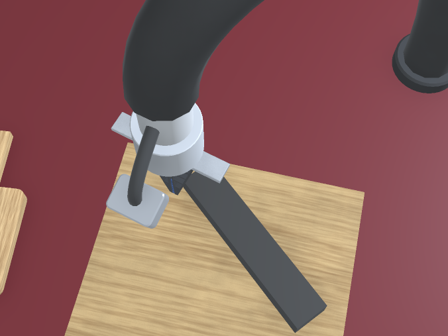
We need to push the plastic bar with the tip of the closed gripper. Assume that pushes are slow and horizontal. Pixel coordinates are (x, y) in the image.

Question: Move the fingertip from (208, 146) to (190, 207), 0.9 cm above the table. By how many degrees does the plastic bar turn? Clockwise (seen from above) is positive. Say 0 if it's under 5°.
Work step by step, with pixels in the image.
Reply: In the image, it goes mostly down.
The center of mass is at (251, 243).
The push's line passes left of the center of mass.
Pushing down, left of the center of mass, turns it counterclockwise.
Answer: -19
